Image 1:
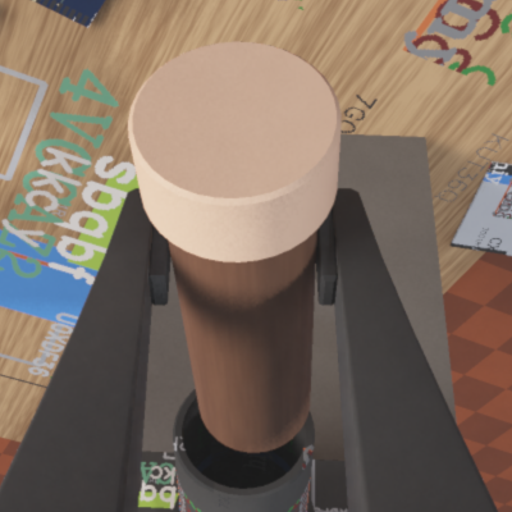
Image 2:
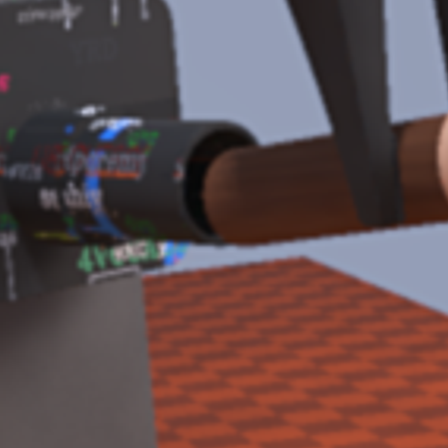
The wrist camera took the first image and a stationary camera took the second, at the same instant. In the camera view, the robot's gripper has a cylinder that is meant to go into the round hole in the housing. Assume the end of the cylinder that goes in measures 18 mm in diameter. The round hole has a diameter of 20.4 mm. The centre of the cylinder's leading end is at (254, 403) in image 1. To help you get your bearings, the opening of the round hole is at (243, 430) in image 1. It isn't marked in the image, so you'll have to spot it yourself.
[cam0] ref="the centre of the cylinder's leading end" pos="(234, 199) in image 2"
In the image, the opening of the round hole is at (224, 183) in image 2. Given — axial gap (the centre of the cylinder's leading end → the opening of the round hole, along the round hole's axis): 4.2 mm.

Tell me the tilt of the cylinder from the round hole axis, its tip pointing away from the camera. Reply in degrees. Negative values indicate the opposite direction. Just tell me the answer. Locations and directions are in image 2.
-1
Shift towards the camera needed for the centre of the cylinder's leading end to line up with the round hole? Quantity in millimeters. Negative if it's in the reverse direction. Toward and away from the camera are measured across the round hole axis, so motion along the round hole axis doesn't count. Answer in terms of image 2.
-1.2
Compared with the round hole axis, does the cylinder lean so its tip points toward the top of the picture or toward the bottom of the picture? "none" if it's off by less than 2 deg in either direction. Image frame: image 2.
down
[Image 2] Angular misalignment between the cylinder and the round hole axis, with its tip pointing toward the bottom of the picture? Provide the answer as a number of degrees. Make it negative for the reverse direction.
+8
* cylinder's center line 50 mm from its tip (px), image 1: (242, 233)
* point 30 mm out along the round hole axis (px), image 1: (244, 322)
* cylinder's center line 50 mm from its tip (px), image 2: (435, 170)
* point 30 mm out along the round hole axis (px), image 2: (337, 188)
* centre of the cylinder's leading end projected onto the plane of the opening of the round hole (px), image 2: (219, 199)
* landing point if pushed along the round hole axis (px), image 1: (254, 417)
